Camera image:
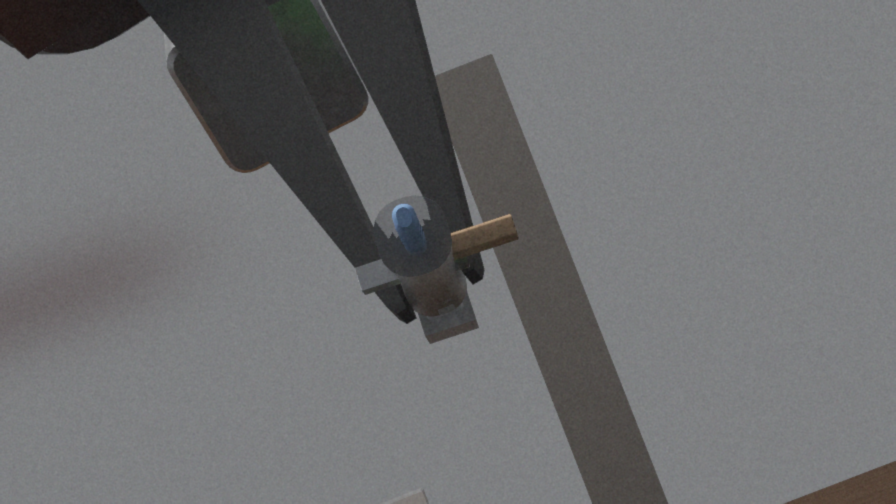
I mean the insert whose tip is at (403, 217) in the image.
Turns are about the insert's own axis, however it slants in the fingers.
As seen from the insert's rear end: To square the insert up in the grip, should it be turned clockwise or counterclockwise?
Clockwise
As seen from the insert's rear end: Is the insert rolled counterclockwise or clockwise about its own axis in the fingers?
Counterclockwise
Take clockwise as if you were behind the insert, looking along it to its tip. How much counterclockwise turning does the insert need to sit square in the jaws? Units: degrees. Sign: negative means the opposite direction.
-11
